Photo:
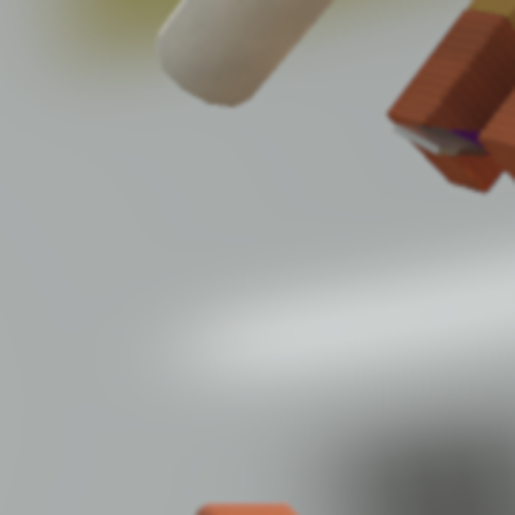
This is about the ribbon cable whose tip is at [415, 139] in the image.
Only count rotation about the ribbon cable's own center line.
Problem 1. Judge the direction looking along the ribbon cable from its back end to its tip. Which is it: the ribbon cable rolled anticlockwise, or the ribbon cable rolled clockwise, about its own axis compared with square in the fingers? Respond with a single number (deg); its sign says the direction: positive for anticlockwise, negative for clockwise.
9
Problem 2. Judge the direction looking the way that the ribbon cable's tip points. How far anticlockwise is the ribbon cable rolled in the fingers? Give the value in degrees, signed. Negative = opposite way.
9
